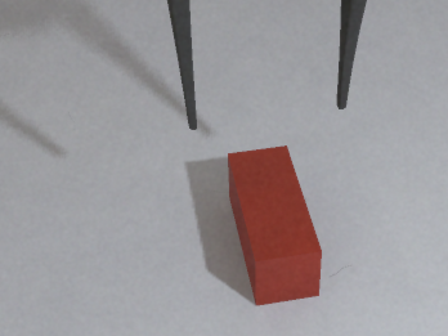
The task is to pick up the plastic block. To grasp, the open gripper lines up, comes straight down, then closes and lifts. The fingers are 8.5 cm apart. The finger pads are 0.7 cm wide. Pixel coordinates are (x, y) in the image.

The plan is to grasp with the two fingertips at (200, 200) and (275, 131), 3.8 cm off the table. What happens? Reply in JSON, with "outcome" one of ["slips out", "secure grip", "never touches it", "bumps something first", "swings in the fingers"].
{"outcome": "slips out"}
